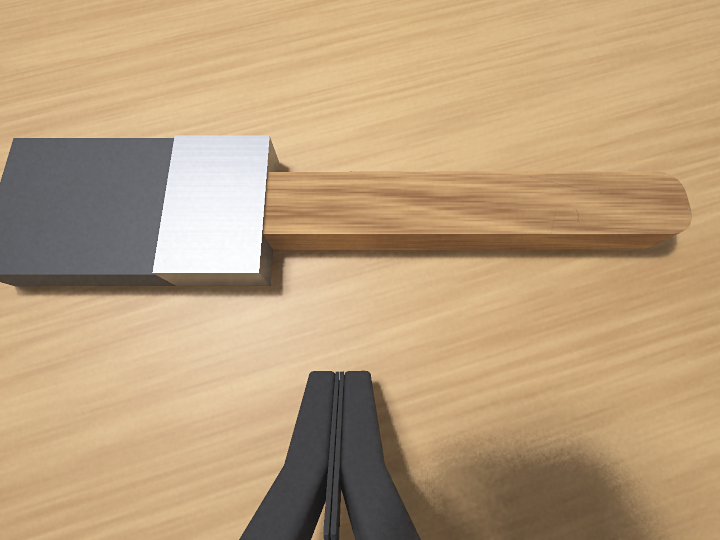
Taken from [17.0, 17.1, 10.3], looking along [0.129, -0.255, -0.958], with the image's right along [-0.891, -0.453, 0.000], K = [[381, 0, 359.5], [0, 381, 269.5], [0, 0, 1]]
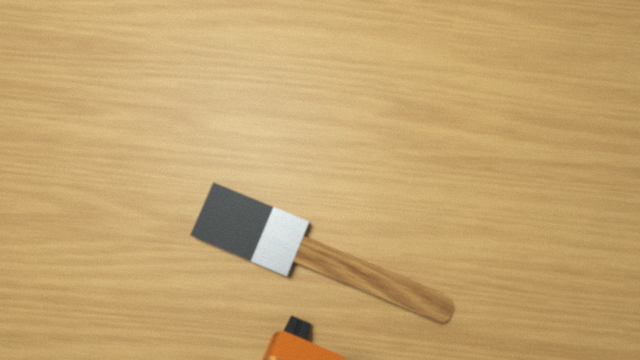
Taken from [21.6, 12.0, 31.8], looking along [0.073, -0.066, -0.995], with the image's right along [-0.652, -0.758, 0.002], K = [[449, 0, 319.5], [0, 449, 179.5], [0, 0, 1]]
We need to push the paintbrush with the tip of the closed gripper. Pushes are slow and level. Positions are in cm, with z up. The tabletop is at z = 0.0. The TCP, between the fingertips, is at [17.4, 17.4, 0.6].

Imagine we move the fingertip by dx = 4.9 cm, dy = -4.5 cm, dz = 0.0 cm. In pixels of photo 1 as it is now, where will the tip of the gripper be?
[262, 162]

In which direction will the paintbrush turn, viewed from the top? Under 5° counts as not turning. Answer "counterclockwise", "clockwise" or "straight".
straight

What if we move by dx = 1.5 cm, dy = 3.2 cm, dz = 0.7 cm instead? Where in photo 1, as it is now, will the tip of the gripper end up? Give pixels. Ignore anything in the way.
[203, 494]
